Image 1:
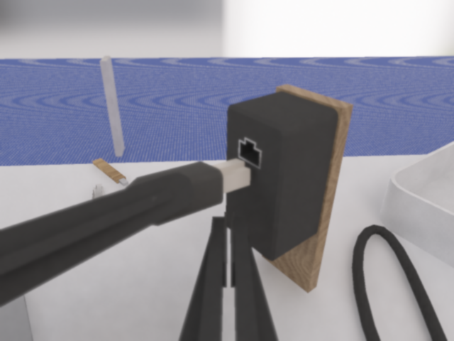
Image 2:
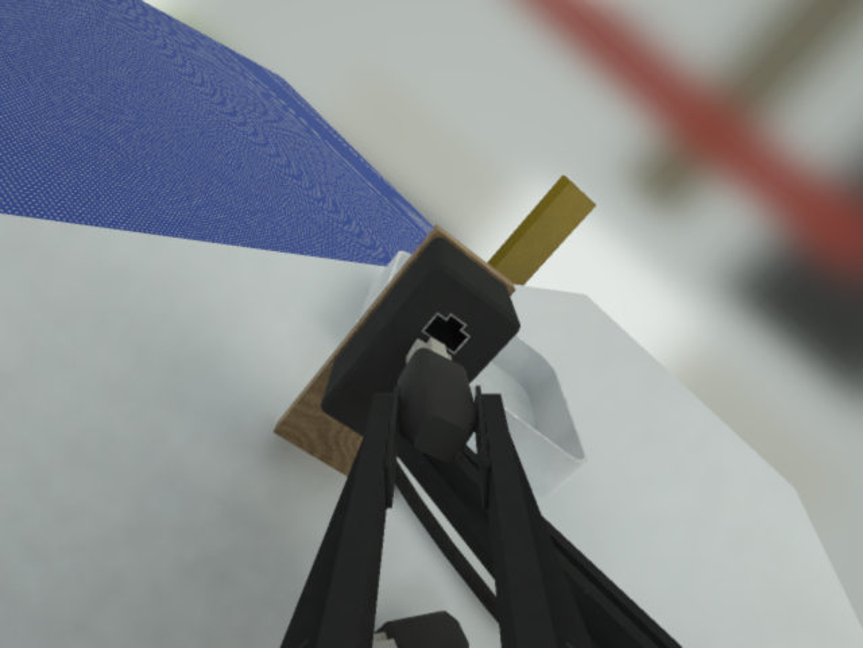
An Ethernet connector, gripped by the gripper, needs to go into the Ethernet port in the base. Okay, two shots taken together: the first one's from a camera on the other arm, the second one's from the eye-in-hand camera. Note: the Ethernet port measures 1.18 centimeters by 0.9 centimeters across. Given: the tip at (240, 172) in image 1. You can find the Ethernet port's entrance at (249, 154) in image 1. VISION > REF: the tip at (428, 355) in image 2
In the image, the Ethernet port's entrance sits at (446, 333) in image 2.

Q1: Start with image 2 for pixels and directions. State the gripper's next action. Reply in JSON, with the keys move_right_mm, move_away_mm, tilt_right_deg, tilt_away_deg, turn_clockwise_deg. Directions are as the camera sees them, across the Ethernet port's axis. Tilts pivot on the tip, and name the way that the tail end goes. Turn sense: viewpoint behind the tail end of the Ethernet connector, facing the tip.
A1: {"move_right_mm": 5.6, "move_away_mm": -5.3, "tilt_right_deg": -3, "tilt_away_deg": 4, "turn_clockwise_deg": 8}
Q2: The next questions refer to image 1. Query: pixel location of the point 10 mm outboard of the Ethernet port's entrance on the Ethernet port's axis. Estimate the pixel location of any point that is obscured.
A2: (230, 161)
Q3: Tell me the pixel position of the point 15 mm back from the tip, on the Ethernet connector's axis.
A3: (211, 181)
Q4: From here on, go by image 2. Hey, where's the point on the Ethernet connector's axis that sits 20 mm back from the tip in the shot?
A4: (433, 384)
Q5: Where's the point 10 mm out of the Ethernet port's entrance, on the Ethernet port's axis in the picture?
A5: (447, 348)
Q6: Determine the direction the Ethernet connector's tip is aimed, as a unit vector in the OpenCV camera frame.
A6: [-0.07, -0.34, 0.94]
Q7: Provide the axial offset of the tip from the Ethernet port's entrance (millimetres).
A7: 3.7 mm
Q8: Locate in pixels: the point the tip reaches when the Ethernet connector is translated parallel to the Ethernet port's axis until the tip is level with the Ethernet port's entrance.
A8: (428, 350)
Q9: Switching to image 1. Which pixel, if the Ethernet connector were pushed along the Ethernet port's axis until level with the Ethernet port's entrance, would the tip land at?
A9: (247, 170)
